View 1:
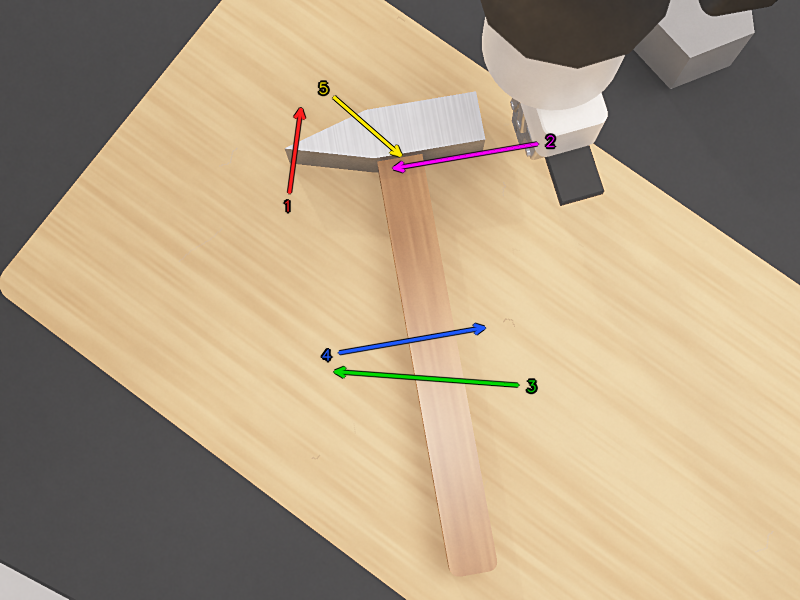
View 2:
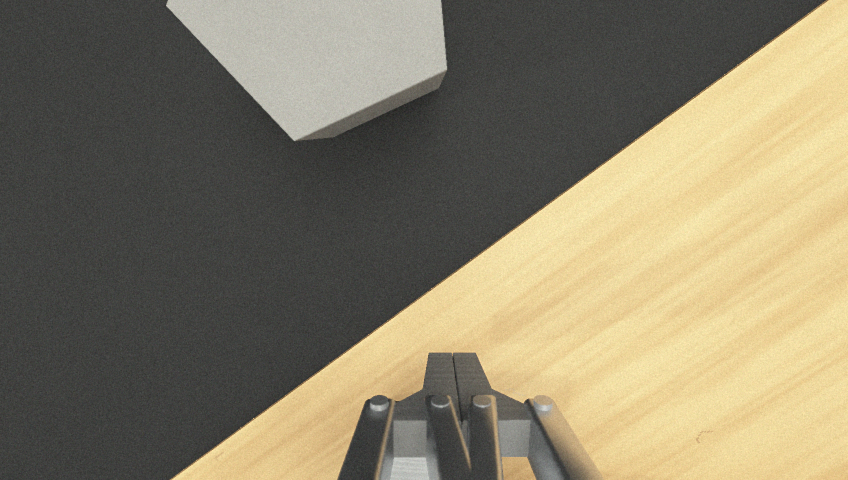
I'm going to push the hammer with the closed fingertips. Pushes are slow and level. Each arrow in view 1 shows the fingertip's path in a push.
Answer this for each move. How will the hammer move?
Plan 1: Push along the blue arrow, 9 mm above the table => It slides, and turns counterclockwise by about 25° (seen from above).
